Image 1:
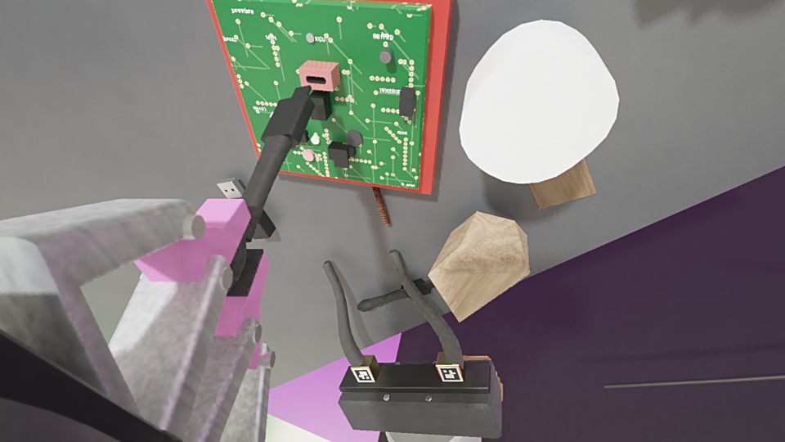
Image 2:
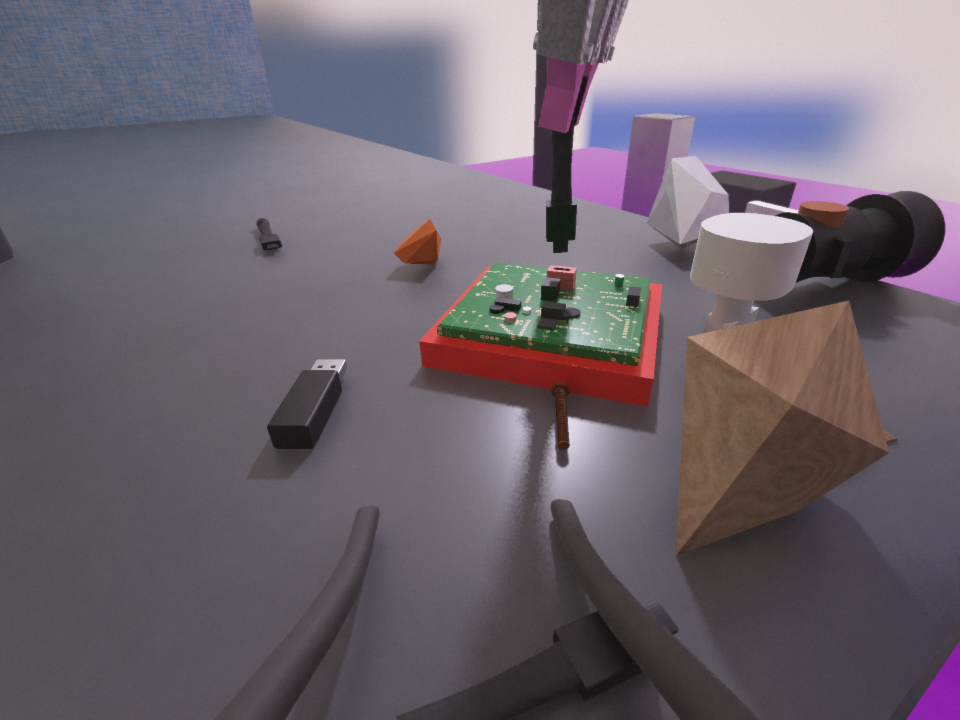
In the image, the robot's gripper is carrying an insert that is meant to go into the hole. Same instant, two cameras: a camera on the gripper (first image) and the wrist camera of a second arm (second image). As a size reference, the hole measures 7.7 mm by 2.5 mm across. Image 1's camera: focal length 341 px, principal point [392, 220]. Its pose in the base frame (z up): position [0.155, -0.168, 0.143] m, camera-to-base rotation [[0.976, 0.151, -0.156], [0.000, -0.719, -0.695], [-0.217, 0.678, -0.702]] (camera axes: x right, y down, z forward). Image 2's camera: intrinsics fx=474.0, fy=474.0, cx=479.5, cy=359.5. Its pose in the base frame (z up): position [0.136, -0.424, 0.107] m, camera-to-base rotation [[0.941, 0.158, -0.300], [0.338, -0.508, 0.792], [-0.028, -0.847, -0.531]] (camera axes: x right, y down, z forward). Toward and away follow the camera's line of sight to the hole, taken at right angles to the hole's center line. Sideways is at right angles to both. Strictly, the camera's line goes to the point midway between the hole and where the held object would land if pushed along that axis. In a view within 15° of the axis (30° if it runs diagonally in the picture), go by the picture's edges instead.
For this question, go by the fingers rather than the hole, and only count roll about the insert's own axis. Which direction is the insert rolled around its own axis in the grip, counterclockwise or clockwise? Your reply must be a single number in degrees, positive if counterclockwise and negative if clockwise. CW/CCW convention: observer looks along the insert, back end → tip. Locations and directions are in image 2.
17
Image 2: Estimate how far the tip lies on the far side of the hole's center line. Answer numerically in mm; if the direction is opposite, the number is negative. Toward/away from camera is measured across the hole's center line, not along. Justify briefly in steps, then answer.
Image 2: tip at [560, 251], hole at [561, 269]
Image 1: tip at [303, 87], hole at [315, 80]
Let g be the gap along the axis, d the offset away from image 2's camera, and s the offset to the right in image 2
s ≈ -1.2 mm
In image 2 it looks 7.6 mm out along the axis: 0.93 g + 0.36 d = 7.6
In image 1 it looks -1.1 mm across the axis (right is positive): -0.85 d + 0.53 s = -1.1
Solving: g = 8.0 mm, d = 0.5 mm
Final answer: 0.5
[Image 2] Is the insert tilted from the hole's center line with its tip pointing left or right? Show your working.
Tip at [560, 251]
50 mm back along its center line: [562, 141]
If it were straight, that would be at [568, 129]
The difference has a component of 4.7 px left
At about 2.64 px/mm, that's 4.7 / 2.64 = 1.8 mm
Its back end leans asin(1.8 / 50) = 2° that way, so its tip points right
Final answer: right
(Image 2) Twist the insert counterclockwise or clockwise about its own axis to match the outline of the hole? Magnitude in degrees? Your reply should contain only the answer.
clockwise, 17°
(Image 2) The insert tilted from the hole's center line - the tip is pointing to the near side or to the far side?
far side
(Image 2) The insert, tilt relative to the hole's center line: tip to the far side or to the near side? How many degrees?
far side, 18°
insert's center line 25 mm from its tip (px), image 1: [279, 142]
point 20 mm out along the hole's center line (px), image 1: [292, 104]
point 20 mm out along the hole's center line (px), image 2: [564, 225]
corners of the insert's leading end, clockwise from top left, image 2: [552, 251], [567, 250], [568, 252], [553, 253]
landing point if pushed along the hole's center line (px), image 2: [559, 268]
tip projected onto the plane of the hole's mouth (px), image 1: [312, 79]
